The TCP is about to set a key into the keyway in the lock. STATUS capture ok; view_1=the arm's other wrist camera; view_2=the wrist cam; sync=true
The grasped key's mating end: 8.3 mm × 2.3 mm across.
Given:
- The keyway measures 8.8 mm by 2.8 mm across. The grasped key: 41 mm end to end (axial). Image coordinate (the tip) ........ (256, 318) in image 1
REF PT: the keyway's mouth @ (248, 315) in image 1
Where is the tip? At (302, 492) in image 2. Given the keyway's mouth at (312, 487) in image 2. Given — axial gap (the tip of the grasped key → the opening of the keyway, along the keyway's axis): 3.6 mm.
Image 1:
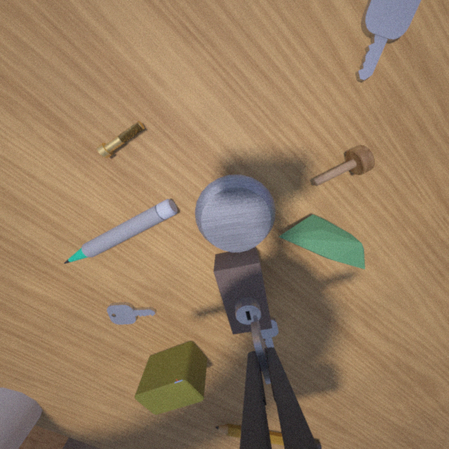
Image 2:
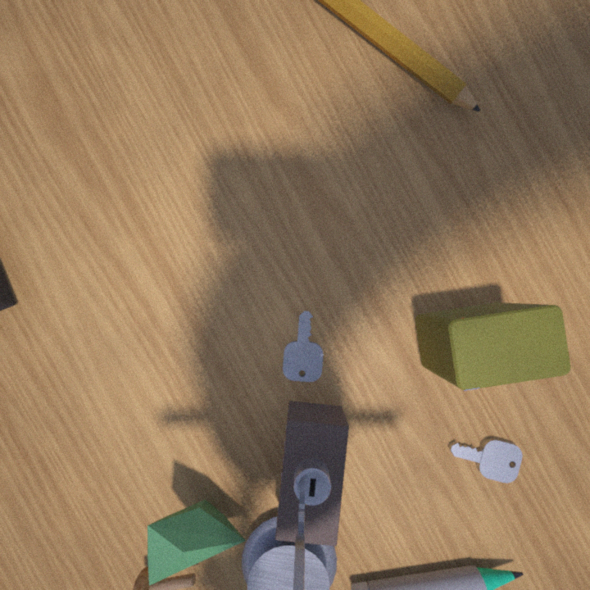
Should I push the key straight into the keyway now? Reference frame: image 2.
Not yet. Swing the key's tail end 4 deg to the right and 21 deg nearer to the camera, pivoting on its tip. Roll it 6 deg clockwise, as seen from its tail end. Move the key 4.9 mm to the right and 0.8 mm further from the camera. Then guide it straight in.
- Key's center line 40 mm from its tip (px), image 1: (264, 365)
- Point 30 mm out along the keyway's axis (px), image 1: (254, 361)
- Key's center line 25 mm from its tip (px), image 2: (299, 568)
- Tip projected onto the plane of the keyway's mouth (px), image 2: (302, 486)
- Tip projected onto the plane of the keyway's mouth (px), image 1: (255, 314)
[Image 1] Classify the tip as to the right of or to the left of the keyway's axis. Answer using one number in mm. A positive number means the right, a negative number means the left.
4.9
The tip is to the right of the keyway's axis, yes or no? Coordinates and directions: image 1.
Yes
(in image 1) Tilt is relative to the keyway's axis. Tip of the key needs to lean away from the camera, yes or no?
No
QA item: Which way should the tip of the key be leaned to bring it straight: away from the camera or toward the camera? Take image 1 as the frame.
The tip should be leaned 22° toward the camera.
